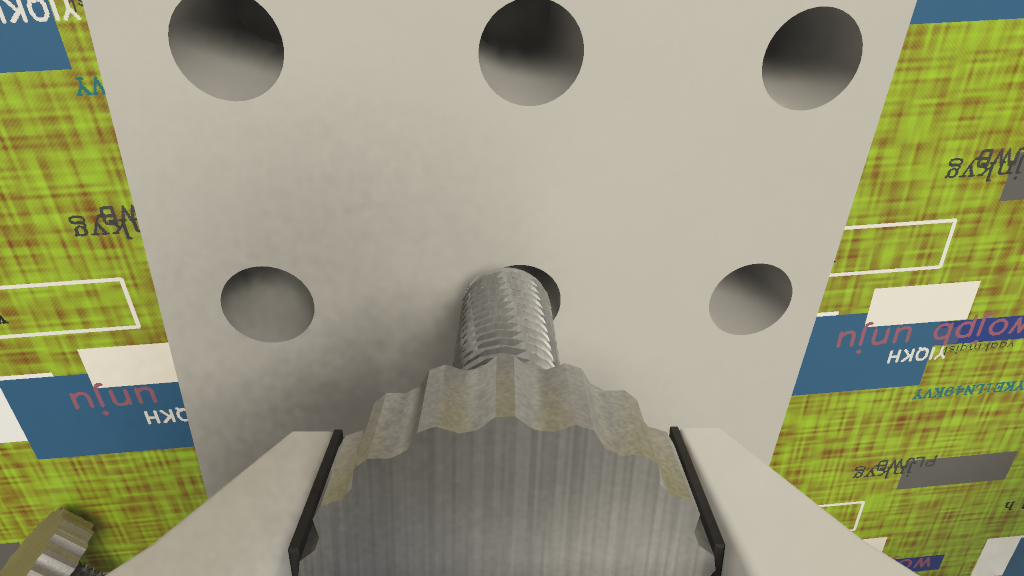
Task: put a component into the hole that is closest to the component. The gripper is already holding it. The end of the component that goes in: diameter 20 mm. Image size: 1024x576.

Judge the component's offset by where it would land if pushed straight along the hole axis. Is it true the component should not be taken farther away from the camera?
No

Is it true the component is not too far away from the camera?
Yes

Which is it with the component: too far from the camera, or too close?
Too close to the camera, 4.1 mm.

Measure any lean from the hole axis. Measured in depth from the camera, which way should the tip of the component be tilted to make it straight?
Toward the camera

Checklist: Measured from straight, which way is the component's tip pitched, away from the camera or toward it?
The tip is pitched 9° away from the camera.

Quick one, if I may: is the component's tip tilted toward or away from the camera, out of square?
Away

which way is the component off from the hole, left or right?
left

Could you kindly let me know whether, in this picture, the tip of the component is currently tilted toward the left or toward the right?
The tip is tilted toward the right.
